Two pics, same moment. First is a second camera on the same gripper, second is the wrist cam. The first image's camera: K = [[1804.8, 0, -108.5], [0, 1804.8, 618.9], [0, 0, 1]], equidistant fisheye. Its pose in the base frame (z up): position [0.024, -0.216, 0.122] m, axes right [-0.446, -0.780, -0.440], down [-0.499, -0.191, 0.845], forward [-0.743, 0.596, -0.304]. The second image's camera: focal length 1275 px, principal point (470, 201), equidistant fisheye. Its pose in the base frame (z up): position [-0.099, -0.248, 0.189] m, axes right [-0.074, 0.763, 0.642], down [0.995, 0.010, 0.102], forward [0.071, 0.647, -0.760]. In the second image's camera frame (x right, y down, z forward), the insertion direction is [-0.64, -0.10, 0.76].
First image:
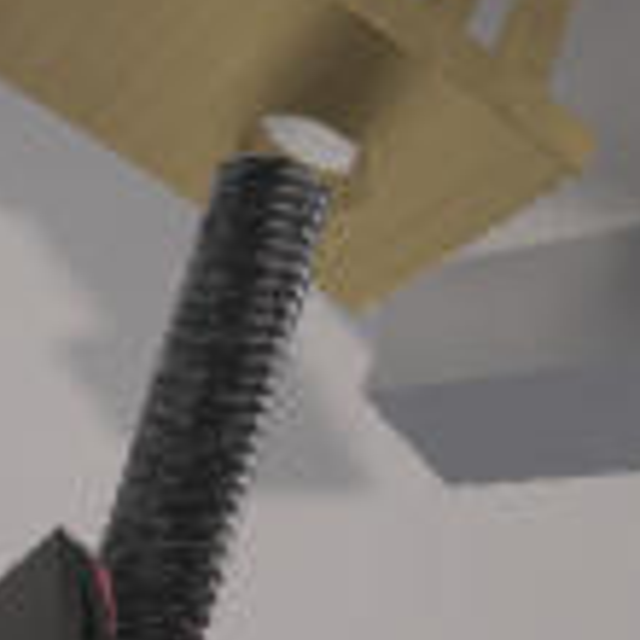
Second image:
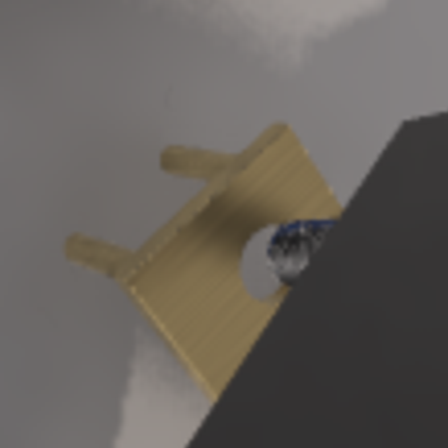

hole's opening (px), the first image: (305, 164)
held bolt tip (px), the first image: (273, 182)
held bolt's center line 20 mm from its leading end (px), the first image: (211, 397)
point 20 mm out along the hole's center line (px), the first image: (216, 360)
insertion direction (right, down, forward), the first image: [0.44, -0.85, 0.30]
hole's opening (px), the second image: (274, 264)
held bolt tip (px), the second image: (296, 254)
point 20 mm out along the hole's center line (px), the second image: (354, 286)
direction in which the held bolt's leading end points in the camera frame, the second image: [-0.59, 0.03, 0.81]
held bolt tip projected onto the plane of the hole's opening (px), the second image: (293, 253)
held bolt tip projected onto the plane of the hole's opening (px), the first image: (277, 175)

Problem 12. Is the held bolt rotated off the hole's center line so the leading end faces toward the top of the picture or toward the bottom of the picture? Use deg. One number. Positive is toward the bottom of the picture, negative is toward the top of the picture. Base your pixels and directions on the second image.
6

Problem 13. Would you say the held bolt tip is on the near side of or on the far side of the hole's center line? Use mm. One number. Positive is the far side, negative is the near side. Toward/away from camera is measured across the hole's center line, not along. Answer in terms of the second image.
2.6

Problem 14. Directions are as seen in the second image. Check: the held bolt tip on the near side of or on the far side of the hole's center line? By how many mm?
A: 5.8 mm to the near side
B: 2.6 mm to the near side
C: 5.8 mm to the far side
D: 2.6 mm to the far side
D

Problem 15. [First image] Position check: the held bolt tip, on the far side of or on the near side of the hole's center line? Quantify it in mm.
3.0 mm to the far side

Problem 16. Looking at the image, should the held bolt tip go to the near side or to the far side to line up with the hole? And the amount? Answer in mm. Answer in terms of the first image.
3.0 mm to the near side

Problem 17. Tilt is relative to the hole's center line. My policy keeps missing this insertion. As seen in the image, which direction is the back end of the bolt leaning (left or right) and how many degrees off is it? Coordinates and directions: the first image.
Right, 8 degrees

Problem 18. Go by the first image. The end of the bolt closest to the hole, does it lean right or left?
It leans left.
